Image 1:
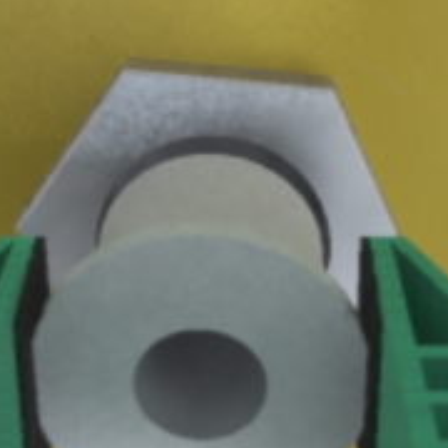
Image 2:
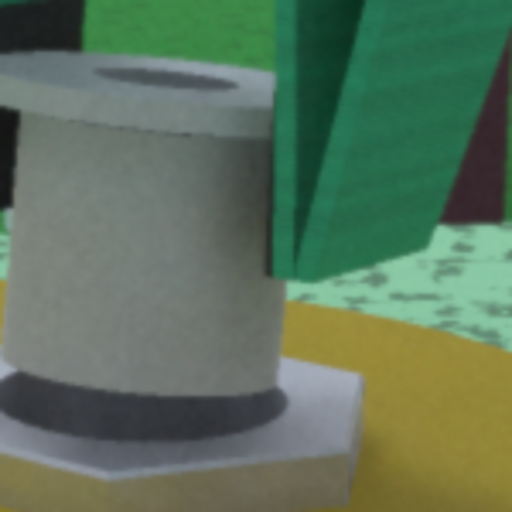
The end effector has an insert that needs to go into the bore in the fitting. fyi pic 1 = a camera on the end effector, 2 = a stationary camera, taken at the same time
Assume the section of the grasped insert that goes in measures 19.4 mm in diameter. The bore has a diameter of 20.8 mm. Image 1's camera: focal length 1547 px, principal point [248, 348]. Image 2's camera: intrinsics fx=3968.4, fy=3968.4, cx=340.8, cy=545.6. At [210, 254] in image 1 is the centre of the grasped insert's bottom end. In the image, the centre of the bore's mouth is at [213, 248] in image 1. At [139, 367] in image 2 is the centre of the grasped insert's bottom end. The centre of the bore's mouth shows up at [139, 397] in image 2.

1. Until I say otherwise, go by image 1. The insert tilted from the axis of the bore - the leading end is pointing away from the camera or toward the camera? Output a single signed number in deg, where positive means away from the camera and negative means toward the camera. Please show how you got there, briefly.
If it were straight, the insert would be seen about 22° from end-on
It's seen about 30° from end-on
Its rear end leans 30 - 22 = 8° away from the camera, so its leading end points toward the camera
Answer: -8

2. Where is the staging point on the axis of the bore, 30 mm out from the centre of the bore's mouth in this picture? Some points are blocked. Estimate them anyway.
[198, 408]

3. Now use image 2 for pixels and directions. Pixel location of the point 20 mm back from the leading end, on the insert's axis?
[165, 80]

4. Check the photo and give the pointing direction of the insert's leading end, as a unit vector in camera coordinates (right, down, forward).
[-0.10, 0.97, 0.22]

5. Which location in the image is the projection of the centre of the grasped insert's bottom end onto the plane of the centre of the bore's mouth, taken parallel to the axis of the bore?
[138, 398]

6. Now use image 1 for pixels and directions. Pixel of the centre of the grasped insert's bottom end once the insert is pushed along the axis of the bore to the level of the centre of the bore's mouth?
[211, 245]

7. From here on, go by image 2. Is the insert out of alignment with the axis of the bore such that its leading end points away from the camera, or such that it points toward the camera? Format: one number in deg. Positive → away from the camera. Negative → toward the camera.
-6

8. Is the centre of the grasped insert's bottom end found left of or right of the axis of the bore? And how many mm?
0.0 mm
